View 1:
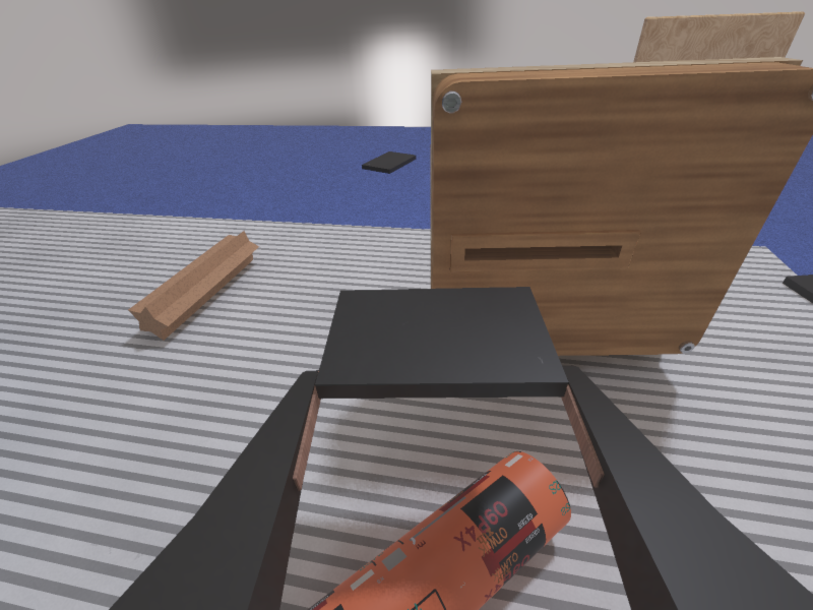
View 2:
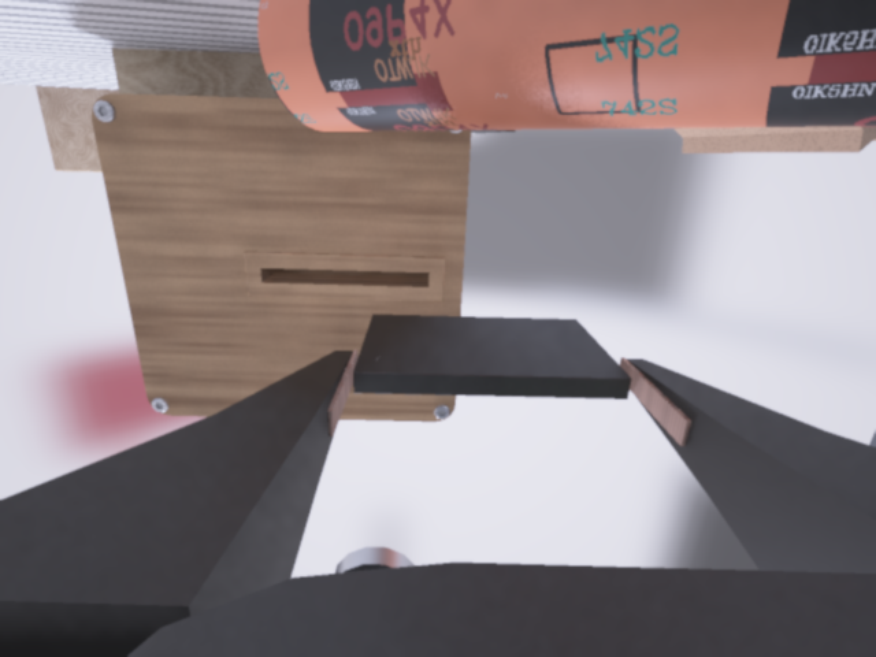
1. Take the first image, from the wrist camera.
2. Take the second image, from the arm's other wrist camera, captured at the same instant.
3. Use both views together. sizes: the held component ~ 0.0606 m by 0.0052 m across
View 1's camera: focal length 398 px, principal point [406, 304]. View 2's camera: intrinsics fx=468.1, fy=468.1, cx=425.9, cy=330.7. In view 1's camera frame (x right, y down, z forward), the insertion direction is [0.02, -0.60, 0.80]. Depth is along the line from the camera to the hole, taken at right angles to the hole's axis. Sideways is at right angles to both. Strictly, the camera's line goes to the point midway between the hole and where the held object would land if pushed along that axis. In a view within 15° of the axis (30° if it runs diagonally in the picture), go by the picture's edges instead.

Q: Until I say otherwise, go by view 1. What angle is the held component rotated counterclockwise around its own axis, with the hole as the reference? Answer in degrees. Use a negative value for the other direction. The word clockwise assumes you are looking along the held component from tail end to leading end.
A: 0
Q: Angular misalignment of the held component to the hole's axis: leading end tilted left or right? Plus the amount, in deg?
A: 0°
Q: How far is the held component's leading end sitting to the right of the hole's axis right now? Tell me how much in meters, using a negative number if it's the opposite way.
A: -0.0400
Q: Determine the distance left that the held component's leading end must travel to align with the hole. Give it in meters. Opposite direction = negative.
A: -0.0400
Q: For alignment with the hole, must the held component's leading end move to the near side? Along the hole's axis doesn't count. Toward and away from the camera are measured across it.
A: No
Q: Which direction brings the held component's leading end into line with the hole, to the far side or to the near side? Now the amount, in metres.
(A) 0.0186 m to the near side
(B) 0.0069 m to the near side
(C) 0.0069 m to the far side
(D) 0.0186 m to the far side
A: D
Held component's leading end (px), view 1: [434, 294]
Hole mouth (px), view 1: [542, 253]
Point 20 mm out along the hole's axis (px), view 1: [556, 281]
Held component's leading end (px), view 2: [474, 324]
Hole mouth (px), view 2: [345, 277]
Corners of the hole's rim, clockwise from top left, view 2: [260, 267], [429, 272], [429, 287], [261, 282]
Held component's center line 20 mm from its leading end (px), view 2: [481, 350]
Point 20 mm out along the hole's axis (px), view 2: [335, 292]
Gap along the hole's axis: 0.0339 m
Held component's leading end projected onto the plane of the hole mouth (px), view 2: [465, 293]
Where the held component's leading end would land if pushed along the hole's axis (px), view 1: [431, 244]
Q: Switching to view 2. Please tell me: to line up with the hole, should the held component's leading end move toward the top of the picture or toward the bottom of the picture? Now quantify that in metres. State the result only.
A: 0.0060 m up
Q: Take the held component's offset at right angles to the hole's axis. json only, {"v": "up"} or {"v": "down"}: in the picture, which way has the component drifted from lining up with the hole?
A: {"v": "down"}
